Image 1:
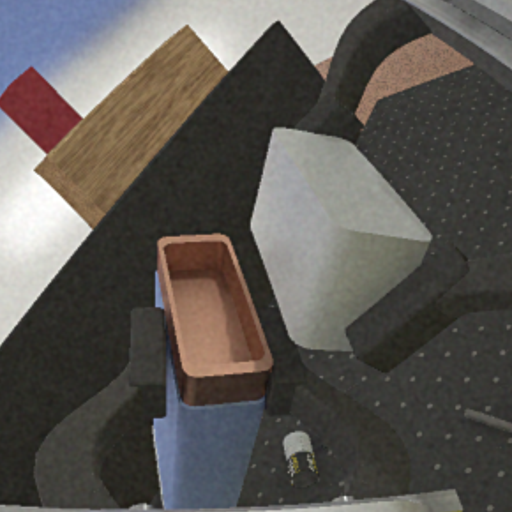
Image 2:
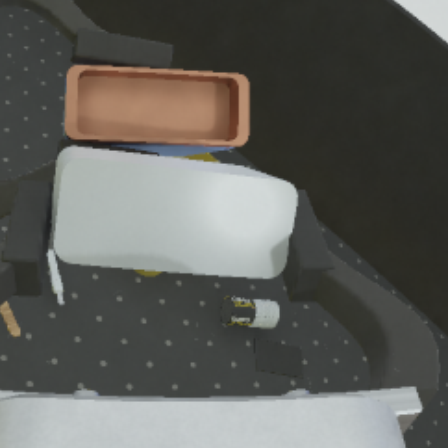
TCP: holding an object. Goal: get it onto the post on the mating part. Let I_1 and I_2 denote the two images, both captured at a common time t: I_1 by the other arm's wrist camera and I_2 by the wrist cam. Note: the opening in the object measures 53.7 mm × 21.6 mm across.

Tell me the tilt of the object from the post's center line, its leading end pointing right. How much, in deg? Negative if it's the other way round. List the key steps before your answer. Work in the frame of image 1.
Leading end at (310, 278)
20 mm back along its center line: (332, 211)
If it were straight, that would be at (325, 213)
The difference has a component of 7.7 px right
At about 4.11 px/mm, that's 7.7 / 4.11 = 1.9 mm
Its tail end leans asin(1.9 / 20) = 5° that way, so its leading end points left
Answer: -5
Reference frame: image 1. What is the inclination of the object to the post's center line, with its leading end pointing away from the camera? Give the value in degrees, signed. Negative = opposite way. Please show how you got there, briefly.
Leading end at (310, 278)
20 mm back along its center line: (332, 211)
If it were straight, that would be at (325, 213)
The difference has a component of 4.7 px away from the camera
At about 2.15 px/mm, that's 4.7 / 2.15 = 2.2 mm
Its tail end leans asin(2.2 / 20) = 6° that way, so its leading end points towards the camera
Answer: -6
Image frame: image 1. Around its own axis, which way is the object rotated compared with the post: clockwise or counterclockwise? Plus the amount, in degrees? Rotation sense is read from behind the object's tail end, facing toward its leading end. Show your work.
Across its leading end, its midline runs from (267, 274) to (350, 282)
Matched to the post, that would run from (268, 276) to (349, 280)
So it's rolled about 4° clockwise
Answer: 4° clockwise
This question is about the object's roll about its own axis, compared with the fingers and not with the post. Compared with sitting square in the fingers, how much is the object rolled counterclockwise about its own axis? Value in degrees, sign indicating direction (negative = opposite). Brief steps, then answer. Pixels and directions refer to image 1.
Across its leading end, its midline runs from (267, 274) to (350, 282)
Square in the fingers, that would run from (268, 277) to (348, 280)
So it's rolled about 5° clockwise
Answer: -5
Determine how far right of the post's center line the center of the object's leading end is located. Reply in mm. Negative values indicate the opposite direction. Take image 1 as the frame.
24.9
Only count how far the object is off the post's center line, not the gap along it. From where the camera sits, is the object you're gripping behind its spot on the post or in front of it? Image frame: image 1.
Behind
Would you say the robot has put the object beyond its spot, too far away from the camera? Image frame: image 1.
Yes
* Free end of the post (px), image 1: (209, 295)
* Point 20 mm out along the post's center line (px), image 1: (215, 230)
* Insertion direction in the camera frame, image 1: [0.01, 0.73, 0.68]
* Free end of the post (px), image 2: (159, 105)
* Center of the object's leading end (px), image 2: (154, 198)
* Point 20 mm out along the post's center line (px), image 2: (171, 95)
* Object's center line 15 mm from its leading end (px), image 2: (166, 209)
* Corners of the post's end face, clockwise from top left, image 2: (67, 64), (249, 74), (248, 146), (64, 138)
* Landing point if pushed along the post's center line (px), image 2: (152, 198)
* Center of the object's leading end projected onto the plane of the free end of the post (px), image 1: (306, 291)
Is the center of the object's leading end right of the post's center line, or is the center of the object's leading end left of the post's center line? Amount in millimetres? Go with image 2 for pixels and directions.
2.1 mm left
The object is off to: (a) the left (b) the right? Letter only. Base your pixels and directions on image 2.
a
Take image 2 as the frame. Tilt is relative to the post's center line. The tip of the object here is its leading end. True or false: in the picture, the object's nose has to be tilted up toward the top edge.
False
